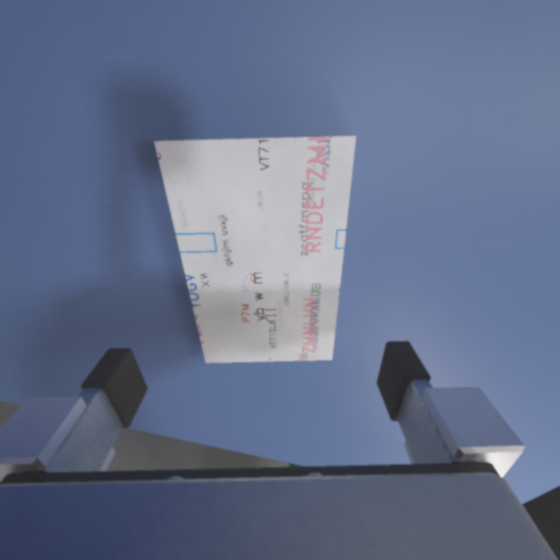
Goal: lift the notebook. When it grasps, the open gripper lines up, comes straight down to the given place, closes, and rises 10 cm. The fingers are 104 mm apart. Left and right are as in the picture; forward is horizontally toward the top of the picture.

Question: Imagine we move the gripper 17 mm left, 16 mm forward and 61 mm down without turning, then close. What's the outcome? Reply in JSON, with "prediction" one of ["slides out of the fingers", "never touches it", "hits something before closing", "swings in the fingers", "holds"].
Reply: {"prediction": "hits something before closing"}

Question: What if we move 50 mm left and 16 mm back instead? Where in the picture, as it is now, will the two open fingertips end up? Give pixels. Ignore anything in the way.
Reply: (42, 394) and (266, 388)

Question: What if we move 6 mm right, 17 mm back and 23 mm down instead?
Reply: (178, 356) and (370, 351)

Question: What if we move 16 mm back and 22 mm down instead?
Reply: (166, 358) and (360, 353)

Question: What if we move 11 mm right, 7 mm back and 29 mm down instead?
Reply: (188, 335) and (380, 330)

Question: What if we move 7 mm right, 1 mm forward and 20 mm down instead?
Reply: (173, 336) and (381, 330)

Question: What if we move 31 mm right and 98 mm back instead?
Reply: (231, 478) and (399, 474)

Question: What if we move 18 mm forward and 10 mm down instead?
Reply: (140, 321) and (380, 315)

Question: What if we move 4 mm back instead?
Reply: (143, 375) and (378, 369)
